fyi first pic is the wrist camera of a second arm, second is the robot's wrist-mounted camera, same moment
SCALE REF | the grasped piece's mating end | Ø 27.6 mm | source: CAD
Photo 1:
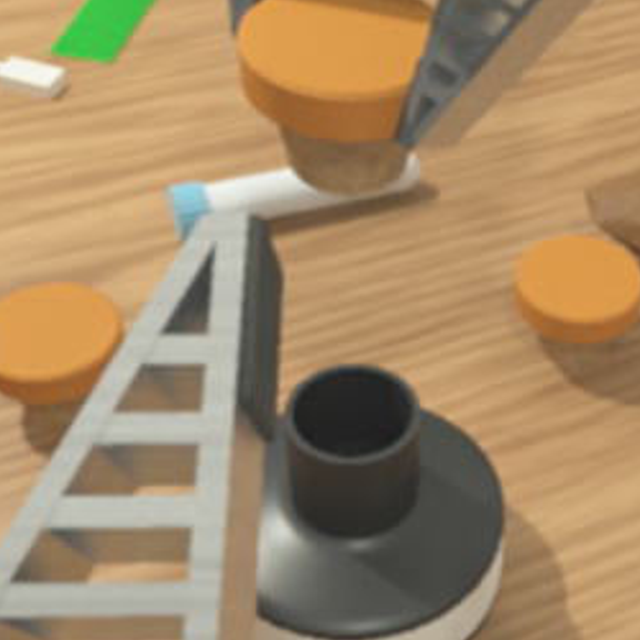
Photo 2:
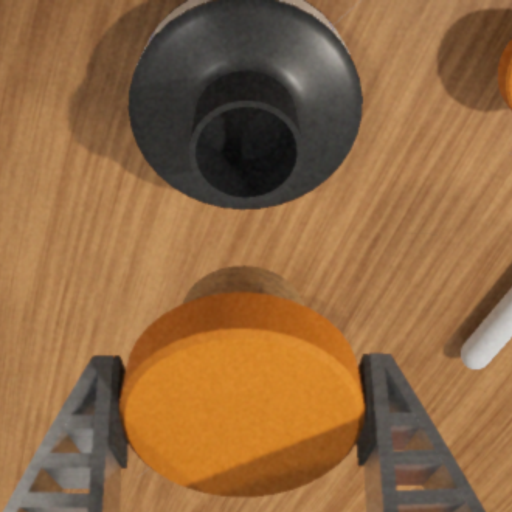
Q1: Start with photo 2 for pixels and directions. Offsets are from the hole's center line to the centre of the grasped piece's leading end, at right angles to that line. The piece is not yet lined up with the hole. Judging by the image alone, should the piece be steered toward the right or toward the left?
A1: Toward the right
